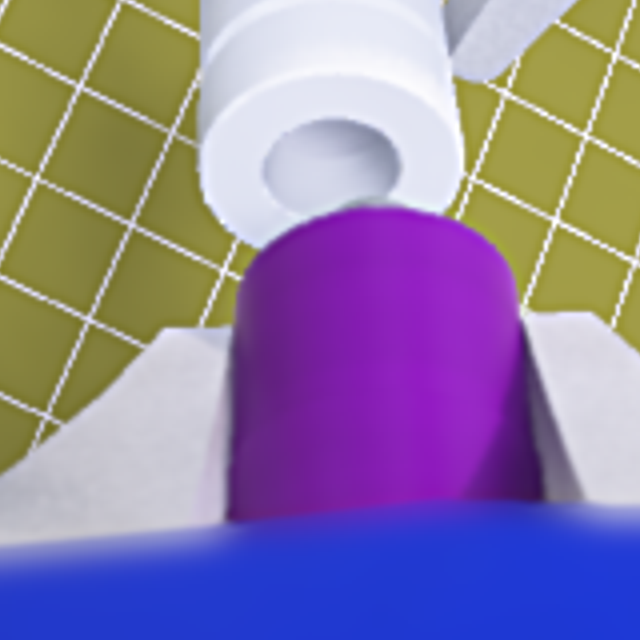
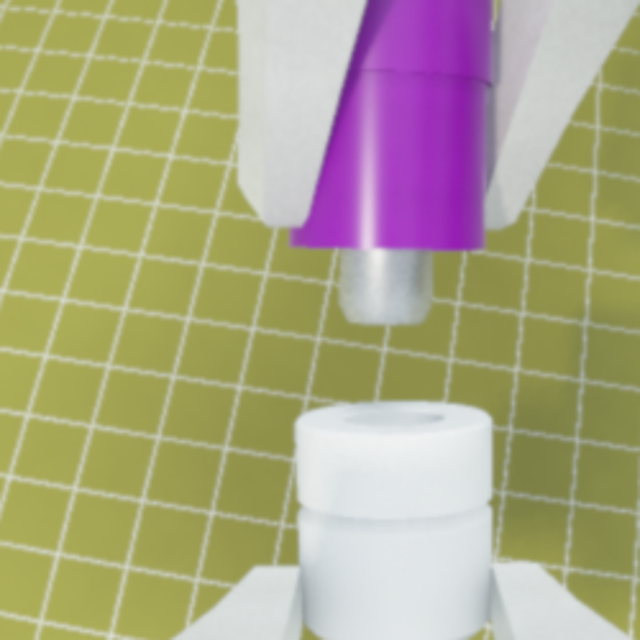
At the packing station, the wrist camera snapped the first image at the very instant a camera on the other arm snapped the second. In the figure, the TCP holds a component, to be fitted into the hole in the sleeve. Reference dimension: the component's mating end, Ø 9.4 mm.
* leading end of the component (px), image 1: (373, 235)
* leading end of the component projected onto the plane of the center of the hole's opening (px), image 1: (364, 139)
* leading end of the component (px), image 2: (385, 321)
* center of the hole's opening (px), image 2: (393, 417)
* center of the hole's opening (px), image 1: (332, 172)
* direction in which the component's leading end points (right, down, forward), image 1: [-0.01, -0.63, 0.78]
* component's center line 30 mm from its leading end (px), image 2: (389, 28)
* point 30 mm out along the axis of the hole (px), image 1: (354, 471)
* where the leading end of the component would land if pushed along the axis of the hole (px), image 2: (387, 423)
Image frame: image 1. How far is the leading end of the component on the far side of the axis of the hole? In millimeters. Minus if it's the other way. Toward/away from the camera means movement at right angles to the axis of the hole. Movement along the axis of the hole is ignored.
-3
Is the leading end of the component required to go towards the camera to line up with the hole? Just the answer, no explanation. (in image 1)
no
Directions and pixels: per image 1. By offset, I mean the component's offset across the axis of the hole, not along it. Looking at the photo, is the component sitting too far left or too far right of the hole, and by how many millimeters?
Too far right, 3 mm
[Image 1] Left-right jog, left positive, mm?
3 mm
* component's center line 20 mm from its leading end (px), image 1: (382, 445)
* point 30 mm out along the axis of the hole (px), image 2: (388, 134)
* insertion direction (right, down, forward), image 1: [-0.05, -0.63, 0.77]
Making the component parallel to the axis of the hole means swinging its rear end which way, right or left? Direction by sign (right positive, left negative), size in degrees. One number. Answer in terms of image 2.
-2
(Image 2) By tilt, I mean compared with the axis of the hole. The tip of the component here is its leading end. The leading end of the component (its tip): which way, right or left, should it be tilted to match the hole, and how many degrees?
Right, 2°
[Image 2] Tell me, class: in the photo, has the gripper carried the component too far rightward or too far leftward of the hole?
It has carried it too far leftward.
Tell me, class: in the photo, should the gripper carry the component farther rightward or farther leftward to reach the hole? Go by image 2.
It should carry it farther rightward.
